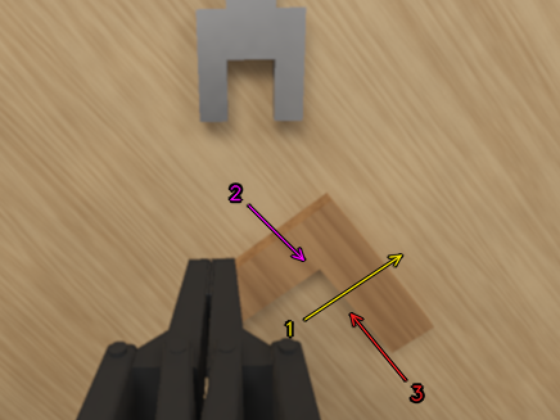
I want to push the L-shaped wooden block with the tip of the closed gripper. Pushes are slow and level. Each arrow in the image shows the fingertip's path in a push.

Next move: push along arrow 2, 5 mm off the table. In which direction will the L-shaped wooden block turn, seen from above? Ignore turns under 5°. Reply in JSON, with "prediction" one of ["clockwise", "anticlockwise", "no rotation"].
{"prediction": "no rotation"}
